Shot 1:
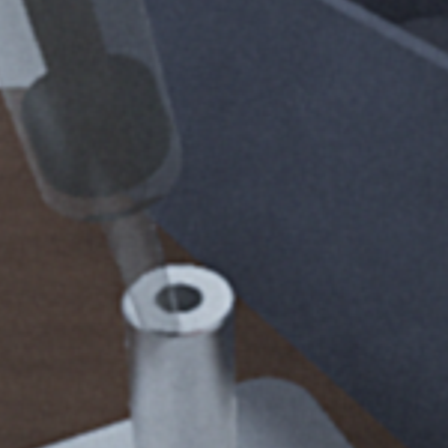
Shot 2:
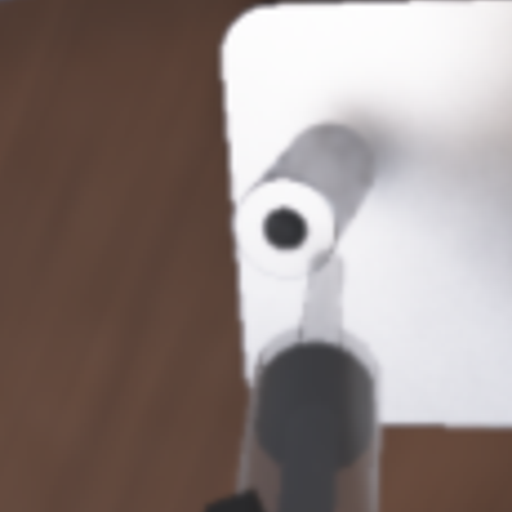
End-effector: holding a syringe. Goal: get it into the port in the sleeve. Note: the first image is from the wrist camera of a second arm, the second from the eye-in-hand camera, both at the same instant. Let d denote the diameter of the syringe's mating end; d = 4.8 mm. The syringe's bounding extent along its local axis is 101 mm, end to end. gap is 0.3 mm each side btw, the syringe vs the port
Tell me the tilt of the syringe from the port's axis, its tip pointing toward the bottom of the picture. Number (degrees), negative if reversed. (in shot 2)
-12
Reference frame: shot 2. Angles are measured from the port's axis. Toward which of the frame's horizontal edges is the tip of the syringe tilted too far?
Toward the top edge
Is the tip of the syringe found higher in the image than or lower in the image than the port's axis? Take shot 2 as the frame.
Lower
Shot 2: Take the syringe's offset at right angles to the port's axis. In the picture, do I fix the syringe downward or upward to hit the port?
Fix it upward in the picture.
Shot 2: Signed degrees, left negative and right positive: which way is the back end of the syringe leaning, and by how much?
+8°
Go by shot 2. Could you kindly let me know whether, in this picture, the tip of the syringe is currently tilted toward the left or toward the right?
The tip is tilted toward the left.
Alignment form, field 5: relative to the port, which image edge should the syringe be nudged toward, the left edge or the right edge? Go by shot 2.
Left edge
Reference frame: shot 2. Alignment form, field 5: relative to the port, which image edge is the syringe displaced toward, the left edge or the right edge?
Right edge
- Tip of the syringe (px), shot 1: (162, 329)
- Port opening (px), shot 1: (179, 298)
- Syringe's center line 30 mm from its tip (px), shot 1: (92, 109)
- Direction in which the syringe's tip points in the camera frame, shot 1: [0.15, 0.67, 0.73]
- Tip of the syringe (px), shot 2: (327, 263)
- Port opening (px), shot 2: (285, 229)
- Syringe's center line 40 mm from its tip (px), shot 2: (308, 479)
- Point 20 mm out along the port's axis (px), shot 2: (245, 283)
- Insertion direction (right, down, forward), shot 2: [0.20, -0.25, 0.95]
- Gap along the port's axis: 1 mm
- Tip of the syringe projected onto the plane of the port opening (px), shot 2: (328, 262)
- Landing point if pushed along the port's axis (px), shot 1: (162, 333)
